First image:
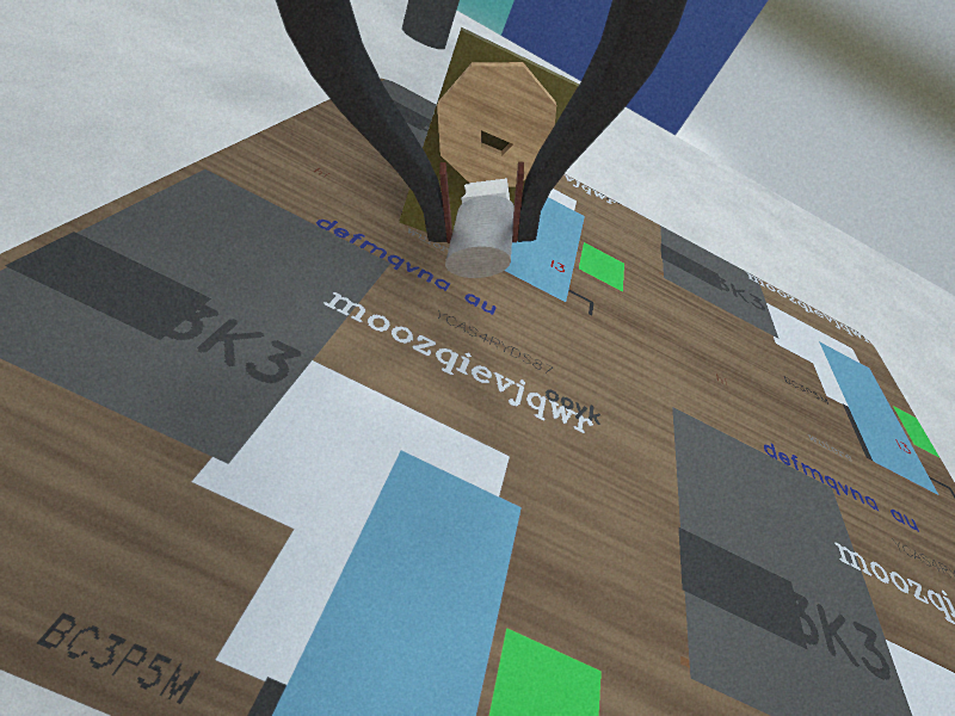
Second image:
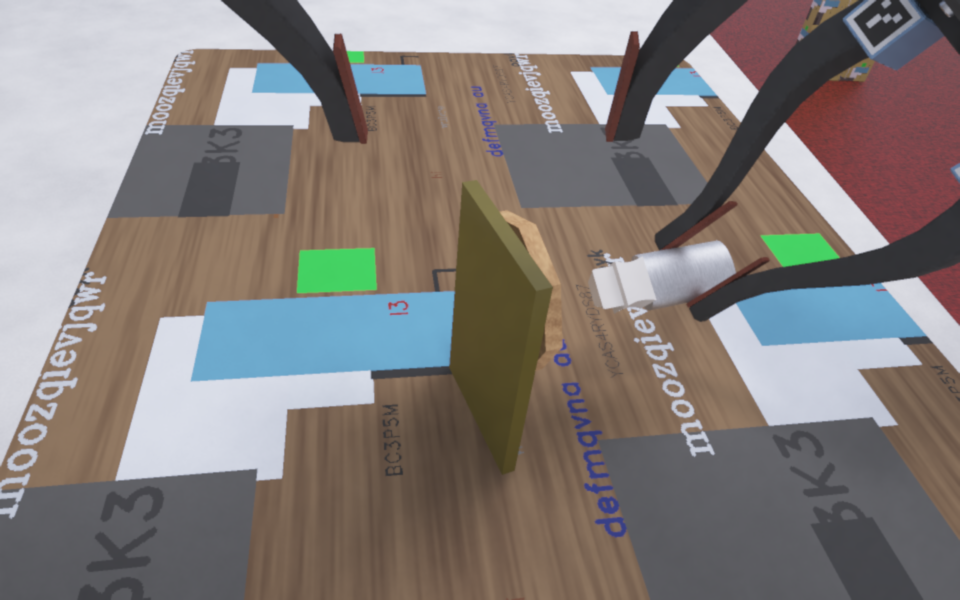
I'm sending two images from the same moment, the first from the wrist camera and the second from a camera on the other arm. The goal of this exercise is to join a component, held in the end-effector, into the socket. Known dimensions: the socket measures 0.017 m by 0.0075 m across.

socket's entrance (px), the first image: (494, 144)
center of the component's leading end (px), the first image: (489, 188)
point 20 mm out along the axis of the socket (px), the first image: (494, 162)
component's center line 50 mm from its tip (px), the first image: (480, 246)
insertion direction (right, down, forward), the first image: [0.03, -0.71, 0.70]
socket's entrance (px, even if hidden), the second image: (520, 298)
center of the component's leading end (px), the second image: (594, 291)
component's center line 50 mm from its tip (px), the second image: (702, 271)
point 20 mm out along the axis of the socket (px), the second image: (568, 287)
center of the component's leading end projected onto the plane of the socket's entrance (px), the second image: (518, 310)
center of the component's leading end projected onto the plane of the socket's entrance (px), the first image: (490, 156)

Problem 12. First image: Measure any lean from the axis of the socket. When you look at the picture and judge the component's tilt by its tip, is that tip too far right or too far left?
The tip is too far right.

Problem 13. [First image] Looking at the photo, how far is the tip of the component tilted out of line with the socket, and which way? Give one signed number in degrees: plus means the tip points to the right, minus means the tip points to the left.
3.3°

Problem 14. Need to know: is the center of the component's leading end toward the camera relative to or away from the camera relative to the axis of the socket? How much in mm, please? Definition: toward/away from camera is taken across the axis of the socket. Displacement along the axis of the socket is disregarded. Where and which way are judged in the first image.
away, 6 mm

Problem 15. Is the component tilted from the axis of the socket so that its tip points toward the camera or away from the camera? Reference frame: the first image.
away

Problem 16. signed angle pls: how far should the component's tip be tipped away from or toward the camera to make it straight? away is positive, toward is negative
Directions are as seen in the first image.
-1.9°

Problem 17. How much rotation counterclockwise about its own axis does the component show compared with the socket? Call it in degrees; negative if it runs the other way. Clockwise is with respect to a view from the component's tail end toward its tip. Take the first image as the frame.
+31.5

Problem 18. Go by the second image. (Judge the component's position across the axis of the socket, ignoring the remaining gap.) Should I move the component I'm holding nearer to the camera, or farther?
I should move it nearer.

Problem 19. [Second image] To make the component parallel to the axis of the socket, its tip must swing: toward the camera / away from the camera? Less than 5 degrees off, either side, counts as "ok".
ok

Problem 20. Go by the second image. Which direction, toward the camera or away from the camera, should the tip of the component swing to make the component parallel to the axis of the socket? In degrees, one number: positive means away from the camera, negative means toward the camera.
-2.9
